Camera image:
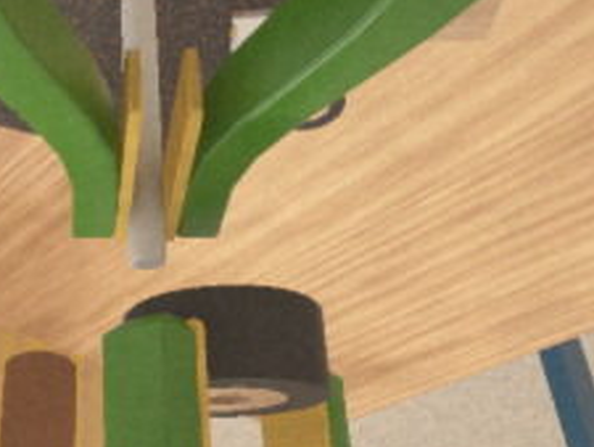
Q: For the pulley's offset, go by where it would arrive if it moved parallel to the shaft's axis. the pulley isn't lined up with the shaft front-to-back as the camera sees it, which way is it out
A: back, away from the camera
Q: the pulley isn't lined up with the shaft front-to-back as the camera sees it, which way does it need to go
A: forward, toward the camera
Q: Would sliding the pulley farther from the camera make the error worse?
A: Yes
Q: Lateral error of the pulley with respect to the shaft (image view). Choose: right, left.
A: Right
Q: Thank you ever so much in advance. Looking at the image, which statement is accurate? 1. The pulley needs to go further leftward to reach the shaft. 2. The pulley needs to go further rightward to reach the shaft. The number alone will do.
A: 1
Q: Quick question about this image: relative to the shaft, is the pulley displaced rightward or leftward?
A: It's displaced rightward.
